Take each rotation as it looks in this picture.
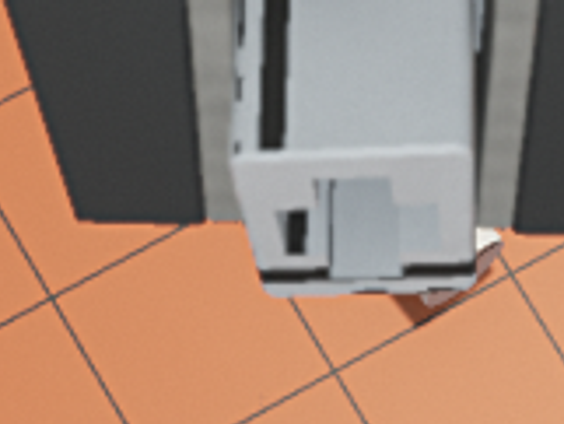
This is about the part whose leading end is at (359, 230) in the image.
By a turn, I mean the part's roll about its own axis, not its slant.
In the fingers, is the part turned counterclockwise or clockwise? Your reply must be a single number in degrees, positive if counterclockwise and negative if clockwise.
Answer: 6.1
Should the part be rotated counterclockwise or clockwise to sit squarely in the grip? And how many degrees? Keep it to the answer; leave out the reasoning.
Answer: clockwise, 6.1°
